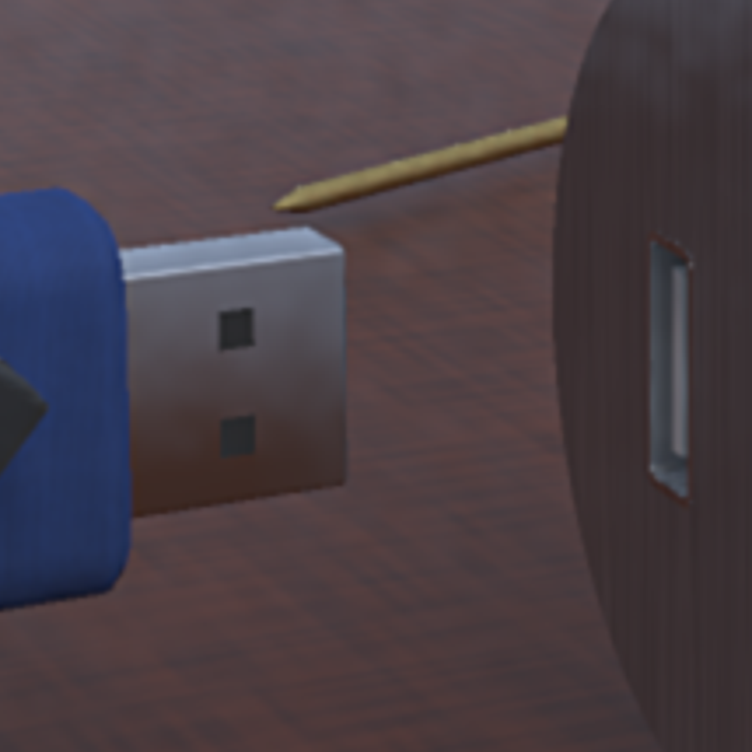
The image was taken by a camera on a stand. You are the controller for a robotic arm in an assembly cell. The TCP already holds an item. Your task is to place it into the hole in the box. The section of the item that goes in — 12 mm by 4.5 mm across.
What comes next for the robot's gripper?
Tilt the item's rear end 5° away from the viewer, pivoting on its leading end. Shift the item 2.7 mm toward the bottom of the picture and 0.9 mm away from the viewer. Then push it straight in.
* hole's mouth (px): [669, 369]
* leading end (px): [329, 355]
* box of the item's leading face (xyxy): [309, 225, 349, 486]
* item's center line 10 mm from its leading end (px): [133, 383]
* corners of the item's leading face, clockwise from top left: [309, 225], [347, 246], [349, 486], [312, 462]
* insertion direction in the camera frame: [0.89, -0.08, 0.45]
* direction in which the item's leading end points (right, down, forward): [0.84, -0.09, 0.53]
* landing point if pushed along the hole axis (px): [670, 315]
